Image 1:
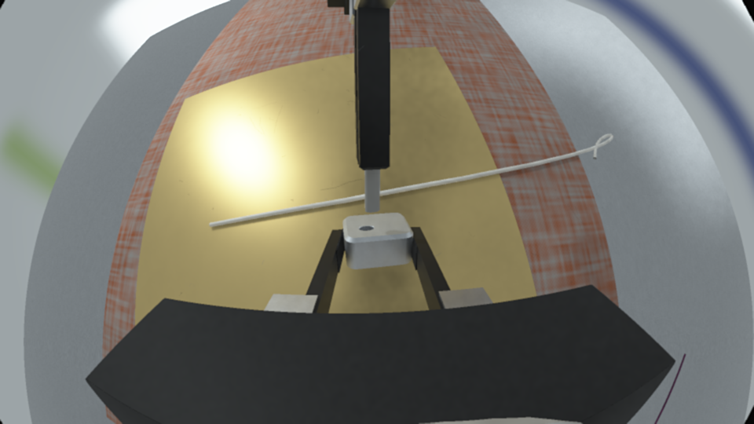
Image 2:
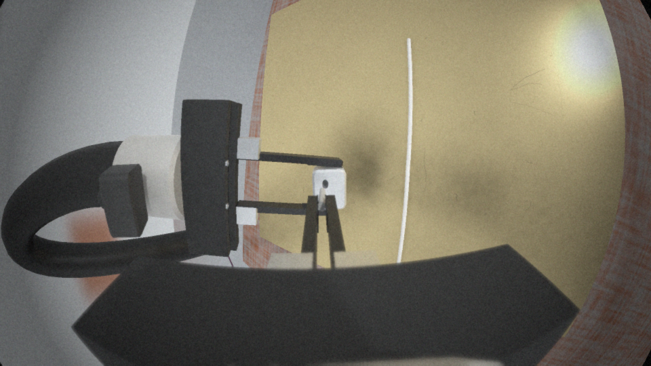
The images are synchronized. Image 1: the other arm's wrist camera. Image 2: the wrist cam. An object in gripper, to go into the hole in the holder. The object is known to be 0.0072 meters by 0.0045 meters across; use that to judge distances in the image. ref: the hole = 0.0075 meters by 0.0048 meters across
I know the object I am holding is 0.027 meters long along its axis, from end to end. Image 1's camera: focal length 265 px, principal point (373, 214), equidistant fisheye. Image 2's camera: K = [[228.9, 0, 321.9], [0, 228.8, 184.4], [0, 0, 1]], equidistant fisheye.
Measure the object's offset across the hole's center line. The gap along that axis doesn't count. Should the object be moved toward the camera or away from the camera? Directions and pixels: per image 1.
away from the camera

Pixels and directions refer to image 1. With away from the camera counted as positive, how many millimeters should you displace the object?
2.0 mm

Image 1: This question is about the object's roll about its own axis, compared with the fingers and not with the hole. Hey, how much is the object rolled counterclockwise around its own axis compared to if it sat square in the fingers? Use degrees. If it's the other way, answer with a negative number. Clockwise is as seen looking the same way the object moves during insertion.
8.2

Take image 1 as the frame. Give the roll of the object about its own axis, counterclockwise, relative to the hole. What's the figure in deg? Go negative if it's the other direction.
8.2

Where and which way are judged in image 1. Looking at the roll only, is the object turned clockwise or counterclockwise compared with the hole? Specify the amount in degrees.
counterclockwise, 8.2°

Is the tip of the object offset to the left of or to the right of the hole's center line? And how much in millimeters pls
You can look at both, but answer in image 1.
right, 3.0 mm

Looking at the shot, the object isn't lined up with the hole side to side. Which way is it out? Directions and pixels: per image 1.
Right

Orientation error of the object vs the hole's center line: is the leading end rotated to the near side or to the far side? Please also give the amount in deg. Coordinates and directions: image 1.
far side, 2.2°
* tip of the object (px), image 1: (372, 210)
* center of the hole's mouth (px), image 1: (366, 228)
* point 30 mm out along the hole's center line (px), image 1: (365, 170)
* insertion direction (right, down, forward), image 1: [0.01, 0.90, 0.44]
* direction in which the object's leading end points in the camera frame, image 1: [0.00, 0.88, 0.47]
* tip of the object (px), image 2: (322, 192)
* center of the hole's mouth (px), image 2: (325, 184)
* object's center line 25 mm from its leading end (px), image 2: (321, 205)
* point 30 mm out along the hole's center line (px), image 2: (326, 197)
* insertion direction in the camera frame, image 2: [-0.01, -0.30, 0.96]
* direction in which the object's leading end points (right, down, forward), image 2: [0.02, -0.30, 0.95]
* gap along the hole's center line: 10.8 mm
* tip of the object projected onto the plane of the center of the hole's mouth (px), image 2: (322, 187)
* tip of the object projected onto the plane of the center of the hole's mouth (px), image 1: (372, 229)
